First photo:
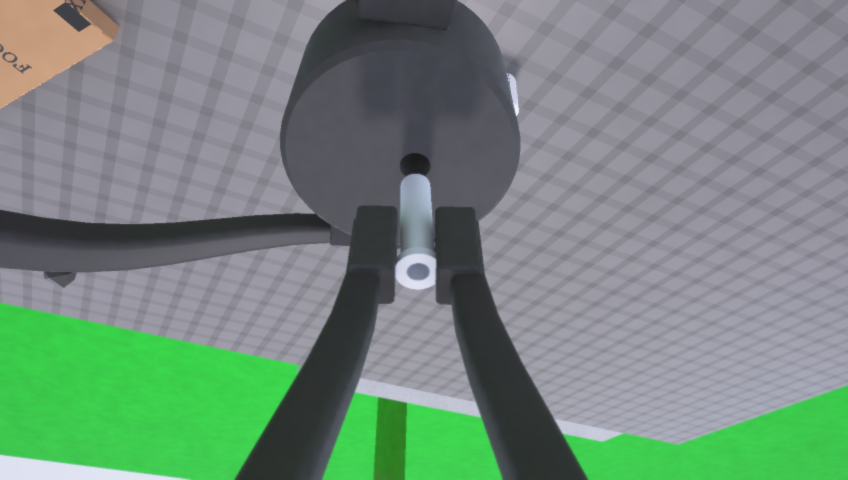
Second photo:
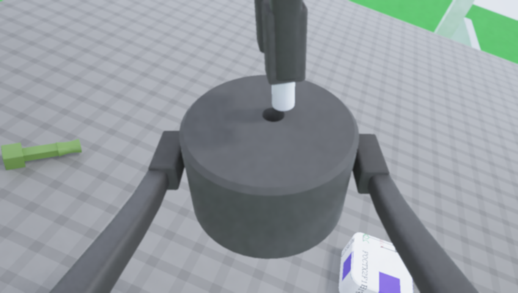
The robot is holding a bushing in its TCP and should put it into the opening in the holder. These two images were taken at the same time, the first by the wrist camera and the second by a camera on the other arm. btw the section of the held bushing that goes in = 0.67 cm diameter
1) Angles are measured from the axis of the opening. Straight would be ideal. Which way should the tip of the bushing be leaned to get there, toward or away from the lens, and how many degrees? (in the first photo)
Toward the lens, 2°
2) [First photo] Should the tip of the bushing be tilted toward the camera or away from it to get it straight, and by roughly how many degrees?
Toward the camera, 2°
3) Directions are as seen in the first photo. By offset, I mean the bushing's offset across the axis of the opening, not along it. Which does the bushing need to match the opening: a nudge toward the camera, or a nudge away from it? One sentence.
It needs a nudge toward the camera.
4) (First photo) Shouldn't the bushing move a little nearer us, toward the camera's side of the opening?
Yes
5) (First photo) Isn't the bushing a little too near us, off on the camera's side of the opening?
No
